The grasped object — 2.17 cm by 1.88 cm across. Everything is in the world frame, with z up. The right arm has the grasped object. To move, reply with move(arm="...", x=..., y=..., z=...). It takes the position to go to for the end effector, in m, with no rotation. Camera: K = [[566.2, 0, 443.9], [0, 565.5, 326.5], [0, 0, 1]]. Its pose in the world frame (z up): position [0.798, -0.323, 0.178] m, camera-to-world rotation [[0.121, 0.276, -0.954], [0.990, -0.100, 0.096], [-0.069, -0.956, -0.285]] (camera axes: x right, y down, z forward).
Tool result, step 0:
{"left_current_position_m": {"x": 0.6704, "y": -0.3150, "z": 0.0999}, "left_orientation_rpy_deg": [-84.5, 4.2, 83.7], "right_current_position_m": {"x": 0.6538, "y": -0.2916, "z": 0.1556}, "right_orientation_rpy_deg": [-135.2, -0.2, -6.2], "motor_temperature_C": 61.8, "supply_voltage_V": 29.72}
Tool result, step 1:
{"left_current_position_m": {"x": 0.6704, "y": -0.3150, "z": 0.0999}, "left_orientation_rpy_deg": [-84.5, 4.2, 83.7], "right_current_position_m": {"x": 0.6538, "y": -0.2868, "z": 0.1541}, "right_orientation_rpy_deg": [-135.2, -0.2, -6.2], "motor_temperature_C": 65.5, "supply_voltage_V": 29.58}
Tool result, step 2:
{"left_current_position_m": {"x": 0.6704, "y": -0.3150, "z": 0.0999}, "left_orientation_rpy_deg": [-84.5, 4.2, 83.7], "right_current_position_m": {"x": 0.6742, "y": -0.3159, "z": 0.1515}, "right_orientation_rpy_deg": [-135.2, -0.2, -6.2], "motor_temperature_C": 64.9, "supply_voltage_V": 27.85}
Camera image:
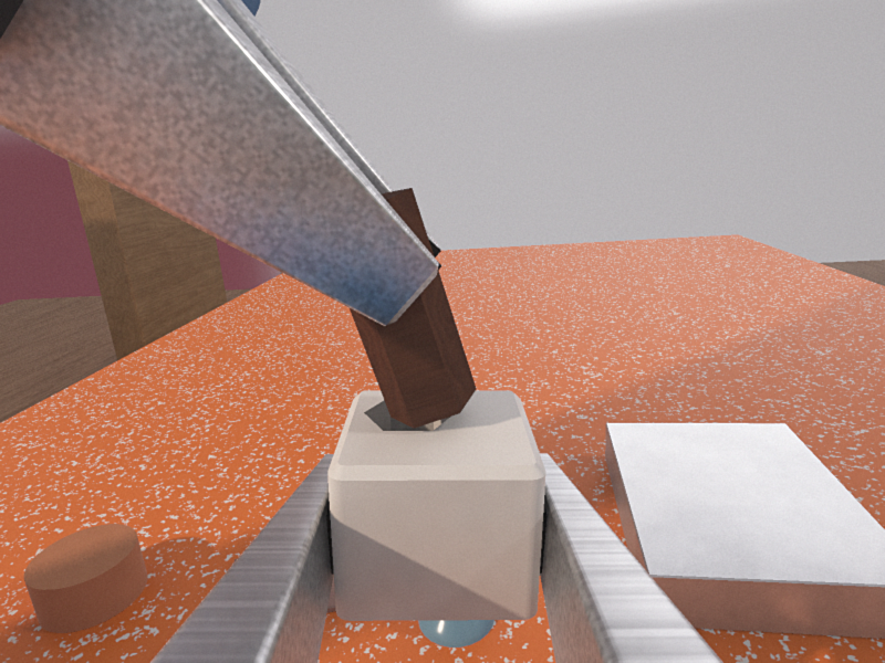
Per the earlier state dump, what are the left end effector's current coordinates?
{"x": 0.6704, "y": -0.3150, "z": 0.0999}
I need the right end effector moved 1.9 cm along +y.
move(arm="right", x=0.6742, y=-0.2969, z=0.1515)
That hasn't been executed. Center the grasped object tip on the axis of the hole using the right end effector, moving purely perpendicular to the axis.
move(arm="right", x=0.6715, y=-0.3214, z=0.1519)
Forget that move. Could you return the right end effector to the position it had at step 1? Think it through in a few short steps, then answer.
Now at {"x": 0.6742, "y": -0.3159, "z": 0.1515}
Move by {"x": -0.0204, "y": 0.0291, "z": 0.0026}
x: 0.6742 - 0.0204 = 0.6538
y: -0.3159 + 0.0291 = -0.2868
z: 0.1515 + 0.0026 = 0.1541
Answer: move(arm="right", x=0.6538, y=-0.2868, z=0.1541)
